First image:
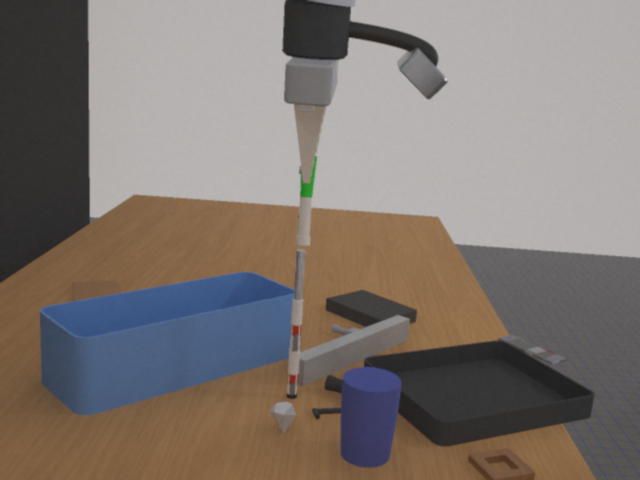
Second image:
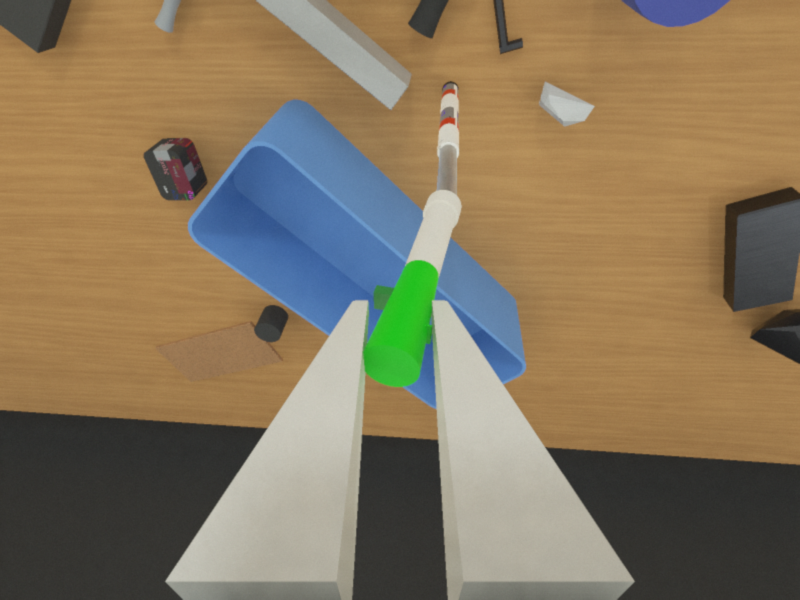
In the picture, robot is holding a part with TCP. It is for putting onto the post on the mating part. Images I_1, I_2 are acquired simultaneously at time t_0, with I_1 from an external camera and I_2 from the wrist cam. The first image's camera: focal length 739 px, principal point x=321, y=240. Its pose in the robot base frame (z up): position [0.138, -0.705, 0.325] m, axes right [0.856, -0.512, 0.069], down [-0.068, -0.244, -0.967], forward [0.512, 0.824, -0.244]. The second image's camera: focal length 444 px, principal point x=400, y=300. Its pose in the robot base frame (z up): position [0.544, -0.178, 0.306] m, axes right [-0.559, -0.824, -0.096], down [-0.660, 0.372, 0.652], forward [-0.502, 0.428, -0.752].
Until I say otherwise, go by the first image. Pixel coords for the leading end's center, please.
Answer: x=302, y=245
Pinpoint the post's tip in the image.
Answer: x=301, y=250
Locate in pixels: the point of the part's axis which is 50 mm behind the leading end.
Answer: x=306, y=191
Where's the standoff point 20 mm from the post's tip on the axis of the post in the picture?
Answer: x=302, y=229
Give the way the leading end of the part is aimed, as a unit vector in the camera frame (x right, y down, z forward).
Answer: [-0.08, 0.99, 0.10]
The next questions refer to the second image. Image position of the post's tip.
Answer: x=446, y=201
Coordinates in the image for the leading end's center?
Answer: x=444, y=205
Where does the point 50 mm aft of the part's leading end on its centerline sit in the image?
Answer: x=417, y=285
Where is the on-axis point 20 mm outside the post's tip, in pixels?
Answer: x=445, y=228
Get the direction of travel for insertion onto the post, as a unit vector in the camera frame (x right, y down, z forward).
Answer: [0.10, -0.65, 0.75]
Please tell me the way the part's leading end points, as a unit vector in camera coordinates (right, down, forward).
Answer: [0.23, -0.64, 0.73]
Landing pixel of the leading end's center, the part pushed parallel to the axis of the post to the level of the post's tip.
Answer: x=444, y=199
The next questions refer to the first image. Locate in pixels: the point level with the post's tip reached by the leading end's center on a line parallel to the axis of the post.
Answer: x=302, y=250
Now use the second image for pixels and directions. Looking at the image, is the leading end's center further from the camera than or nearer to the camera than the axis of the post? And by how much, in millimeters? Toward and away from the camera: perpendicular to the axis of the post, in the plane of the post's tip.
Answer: nearer, 1 mm
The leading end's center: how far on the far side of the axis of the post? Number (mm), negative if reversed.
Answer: -1
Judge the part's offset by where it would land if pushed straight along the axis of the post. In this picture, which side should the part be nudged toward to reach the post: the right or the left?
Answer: It should be nudged toward the right.
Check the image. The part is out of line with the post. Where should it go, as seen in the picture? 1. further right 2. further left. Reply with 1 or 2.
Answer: 1
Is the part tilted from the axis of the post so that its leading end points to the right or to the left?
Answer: right
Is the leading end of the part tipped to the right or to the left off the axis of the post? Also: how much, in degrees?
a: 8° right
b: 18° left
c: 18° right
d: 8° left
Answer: a
